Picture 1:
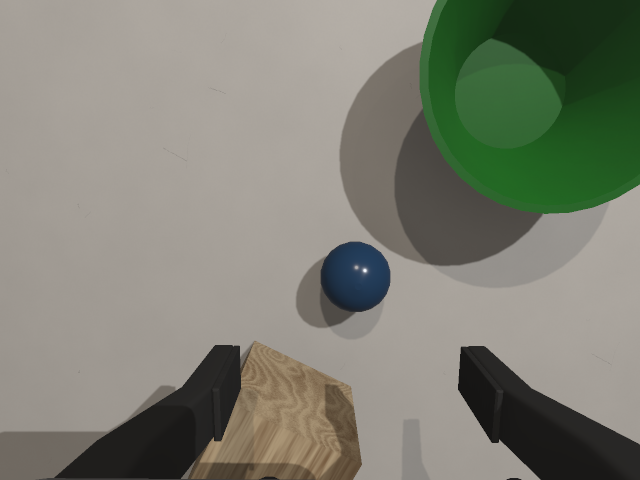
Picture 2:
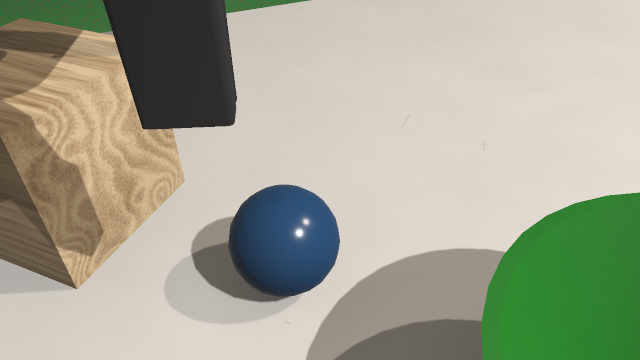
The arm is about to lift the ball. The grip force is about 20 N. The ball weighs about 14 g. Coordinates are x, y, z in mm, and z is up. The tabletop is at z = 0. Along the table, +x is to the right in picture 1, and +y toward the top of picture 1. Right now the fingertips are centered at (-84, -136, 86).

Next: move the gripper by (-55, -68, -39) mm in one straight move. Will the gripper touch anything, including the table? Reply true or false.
true

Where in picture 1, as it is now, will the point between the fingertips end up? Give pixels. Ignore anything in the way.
(223, 461)

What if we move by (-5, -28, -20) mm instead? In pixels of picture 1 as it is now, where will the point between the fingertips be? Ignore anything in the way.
(333, 408)

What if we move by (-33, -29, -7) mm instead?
(259, 430)

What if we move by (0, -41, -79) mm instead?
(338, 367)

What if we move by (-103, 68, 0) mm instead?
(22, 163)
